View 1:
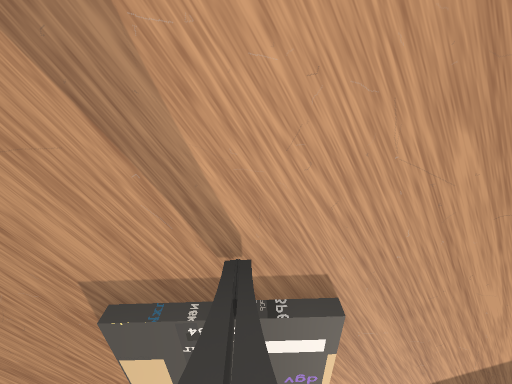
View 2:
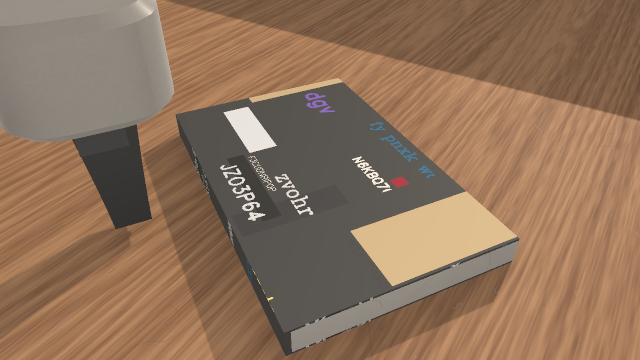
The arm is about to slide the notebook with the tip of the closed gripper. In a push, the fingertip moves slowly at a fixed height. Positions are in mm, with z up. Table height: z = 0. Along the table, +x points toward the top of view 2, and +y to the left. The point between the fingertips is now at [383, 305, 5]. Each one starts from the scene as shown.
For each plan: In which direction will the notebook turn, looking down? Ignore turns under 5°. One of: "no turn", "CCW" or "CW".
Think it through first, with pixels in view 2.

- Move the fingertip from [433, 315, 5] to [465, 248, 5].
Center of mass: [319, 177]
Path: [141, 144] to [286, 109]
Looking along the push, its line passes 61 mm left of the center of mass.
Pushing on the left turns it clockwise.
Answer: CW

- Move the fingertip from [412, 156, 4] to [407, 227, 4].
Center of mass: [319, 177]
Path: [487, 170] to [326, 177]
Looking along the push, its line passes 2 mm right of the center of mass.
That leaves almost no lever to turn it.
Answer: no turn

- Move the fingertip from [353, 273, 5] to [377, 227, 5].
Center of mass: [319, 177]
Path: [196, 273] to [327, 225]
Looking along the push, its line passes 27 mm right of the center of mass.
Pushing on the right turns it counterclockwise.
Answer: CCW

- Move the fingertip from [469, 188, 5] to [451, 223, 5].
Center of mass: [319, 177]
Path: [399, 106] to [334, 124]
Looking along the push, its line passes 37 mm right of the center of mass.
Pushing on the right turns it counterclockwise.
Answer: CCW

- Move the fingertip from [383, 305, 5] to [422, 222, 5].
Center of mass: [319, 177]
Path: [131, 215] to [336, 157]
Looking along the push, its line passes 11 mm left of the center of mass.
Pushing on the left turns it clockwise.
Answer: CW

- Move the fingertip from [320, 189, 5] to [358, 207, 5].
Center of mass: [319, 177]
Path: [456, 354] to [383, 262]
The line of the push goes through the center of mass.
That leaves almost no lever to turn it.
Answer: no turn

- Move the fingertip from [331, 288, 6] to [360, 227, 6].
Center of mass: [319, 177]
Path: [134, 323] to [327, 254]
Looking along the push, its line passes 42 mm right of the center of mass.
Pushing on the right turns it counterclockwise.
Answer: CCW

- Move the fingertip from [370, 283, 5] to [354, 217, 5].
Center of mass: [319, 177]
Path: [179, 238] to [357, 270]
Looking along the push, its line passes 47 mm right of the center of mass.
Pushing on the right turns it counterclockwise.
Answer: CCW
